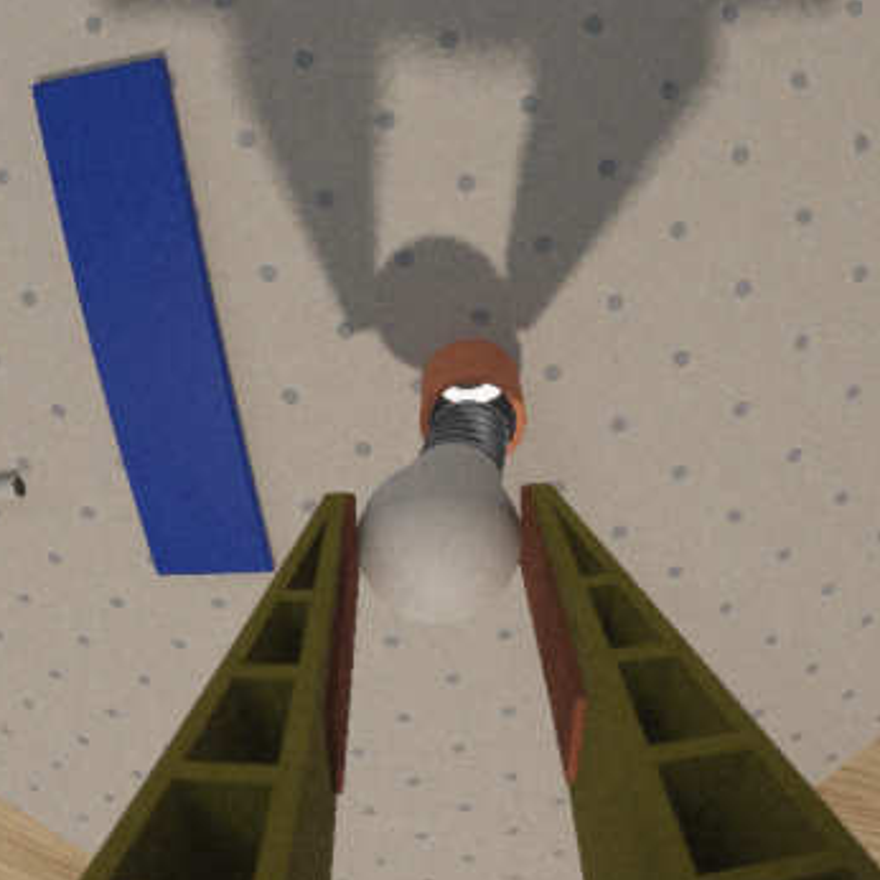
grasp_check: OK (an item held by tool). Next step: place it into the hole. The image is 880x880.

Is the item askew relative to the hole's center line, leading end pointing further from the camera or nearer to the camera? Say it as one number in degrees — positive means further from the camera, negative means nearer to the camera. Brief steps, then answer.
Leading end at (470, 431)
30 mm back along its center line: (431, 568)
If it were straight, that would be at (474, 549)
The difference has a component of 19.6 px further from the camera
At about 6.83 px/mm, that's 19.6 / 6.83 = 2.9 mm
Its tail end leans asin(2.9 / 30) = 6° that way, so its leading end points nearer to the camera
Answer: -6
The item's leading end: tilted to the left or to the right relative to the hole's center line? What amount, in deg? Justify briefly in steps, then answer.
Leading end at (470, 431)
30 mm back along its center line: (431, 568)
If it were straight, that would be at (474, 549)
The difference has a component of 44.7 px to the left
At about 8.56 px/mm, that's 44.7 / 8.56 = 5.2 mm
Its tail end leans asin(5.2 / 30) = 10° that way, so its leading end points to the right
Answer: 10 deg right
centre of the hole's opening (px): (472, 423)
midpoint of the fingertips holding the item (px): (438, 527)
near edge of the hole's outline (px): (470, 383)
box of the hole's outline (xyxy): [429, 383, 516, 461]
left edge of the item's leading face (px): (431, 430)
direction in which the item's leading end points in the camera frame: [0.28, -0.37, 0.88]
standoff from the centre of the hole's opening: 2.4 mm
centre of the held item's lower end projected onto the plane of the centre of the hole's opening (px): (470, 424)
